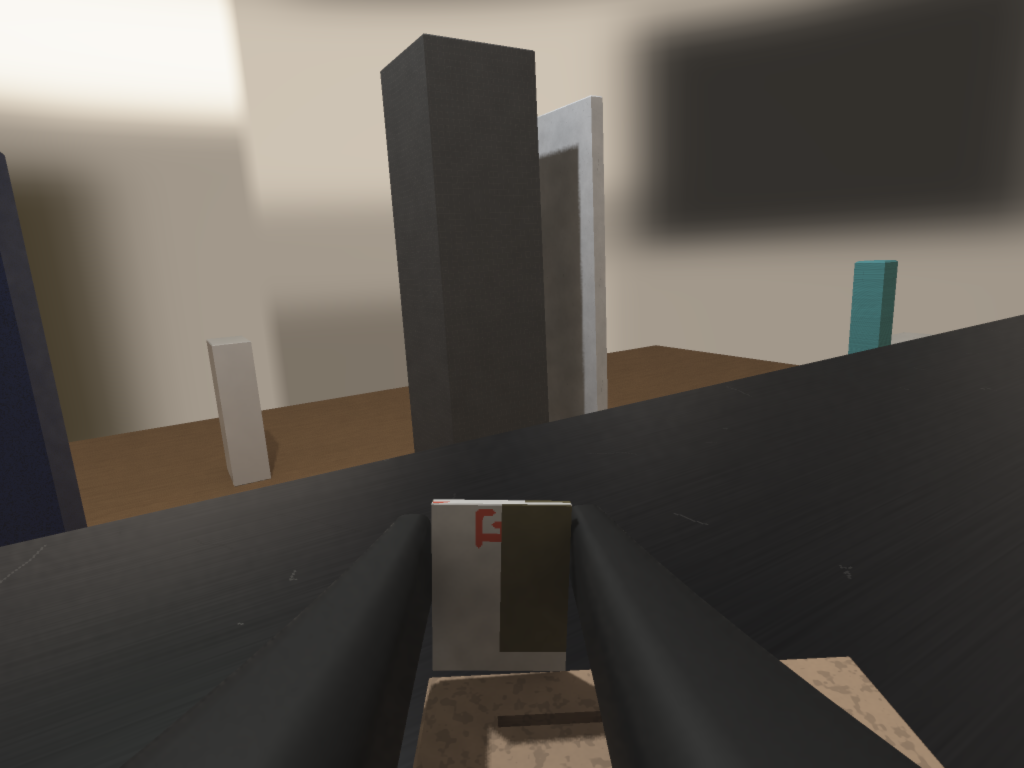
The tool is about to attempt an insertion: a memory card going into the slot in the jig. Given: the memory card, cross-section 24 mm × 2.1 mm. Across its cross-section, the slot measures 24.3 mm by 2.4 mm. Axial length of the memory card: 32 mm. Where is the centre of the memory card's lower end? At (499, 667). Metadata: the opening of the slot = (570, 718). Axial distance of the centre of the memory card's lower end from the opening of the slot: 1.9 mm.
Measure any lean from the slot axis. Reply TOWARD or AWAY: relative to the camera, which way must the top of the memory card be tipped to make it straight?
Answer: TOWARD

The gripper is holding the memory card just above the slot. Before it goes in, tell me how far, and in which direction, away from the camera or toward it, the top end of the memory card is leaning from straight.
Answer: 2 degrees, away from the camera

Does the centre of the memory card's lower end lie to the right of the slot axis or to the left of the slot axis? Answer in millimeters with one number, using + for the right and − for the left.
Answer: -12.0

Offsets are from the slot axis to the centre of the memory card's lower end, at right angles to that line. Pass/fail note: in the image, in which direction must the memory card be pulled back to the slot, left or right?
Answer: Right

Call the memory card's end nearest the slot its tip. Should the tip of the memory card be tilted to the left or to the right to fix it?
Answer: The tip should be tilted to the right.

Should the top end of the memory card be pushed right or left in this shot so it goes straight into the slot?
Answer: Left.

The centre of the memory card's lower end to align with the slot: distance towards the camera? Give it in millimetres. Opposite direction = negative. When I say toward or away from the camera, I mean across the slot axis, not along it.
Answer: +10.6

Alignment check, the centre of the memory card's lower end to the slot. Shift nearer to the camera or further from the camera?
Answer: nearer
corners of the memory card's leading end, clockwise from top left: (433, 663), (564, 664), (565, 671), (432, 671)
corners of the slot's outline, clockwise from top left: (497, 716), (642, 708), (645, 719), (497, 727)
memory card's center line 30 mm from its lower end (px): (501, 512)
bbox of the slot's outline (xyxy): [497, 708, 645, 727]
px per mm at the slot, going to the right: 6.0
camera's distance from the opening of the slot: 11.2 cm
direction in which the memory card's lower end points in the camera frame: [-0.02, 0.98, 0.19]
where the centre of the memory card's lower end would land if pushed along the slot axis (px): (499, 676)
